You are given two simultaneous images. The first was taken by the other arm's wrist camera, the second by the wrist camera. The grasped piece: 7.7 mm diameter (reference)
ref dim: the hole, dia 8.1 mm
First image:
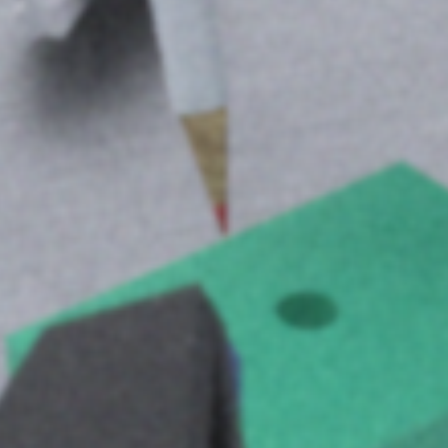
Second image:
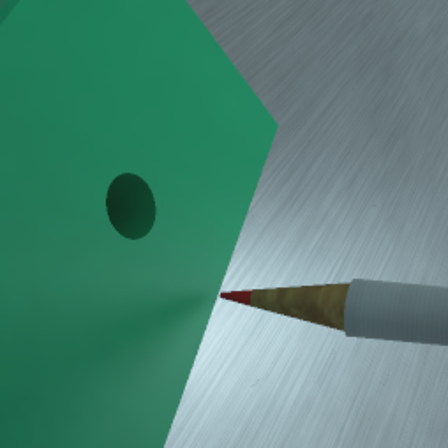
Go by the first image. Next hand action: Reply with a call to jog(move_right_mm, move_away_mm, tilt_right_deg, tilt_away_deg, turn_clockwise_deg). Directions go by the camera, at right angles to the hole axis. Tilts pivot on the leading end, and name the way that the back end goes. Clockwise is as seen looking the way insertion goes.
jog(10.7, -14.8, 11, -16, 0)
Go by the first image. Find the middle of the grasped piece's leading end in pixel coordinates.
(225, 234)
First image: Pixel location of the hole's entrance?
(307, 310)
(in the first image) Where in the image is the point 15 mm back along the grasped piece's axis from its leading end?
(205, 125)
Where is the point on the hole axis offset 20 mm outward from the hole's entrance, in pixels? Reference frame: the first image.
(312, 174)
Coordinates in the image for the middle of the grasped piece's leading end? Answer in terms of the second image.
(221, 295)
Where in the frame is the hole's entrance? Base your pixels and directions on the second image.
(131, 206)
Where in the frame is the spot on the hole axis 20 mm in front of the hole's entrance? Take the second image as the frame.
(277, 179)
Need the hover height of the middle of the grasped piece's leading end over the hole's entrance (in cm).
0.1 cm
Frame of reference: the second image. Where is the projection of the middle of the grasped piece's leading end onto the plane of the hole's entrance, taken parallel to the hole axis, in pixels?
(213, 296)
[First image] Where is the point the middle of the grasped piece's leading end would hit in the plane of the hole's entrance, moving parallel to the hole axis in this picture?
(225, 241)
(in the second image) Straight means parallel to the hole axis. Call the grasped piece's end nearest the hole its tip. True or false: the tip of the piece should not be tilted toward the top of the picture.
True
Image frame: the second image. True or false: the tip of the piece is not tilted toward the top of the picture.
False
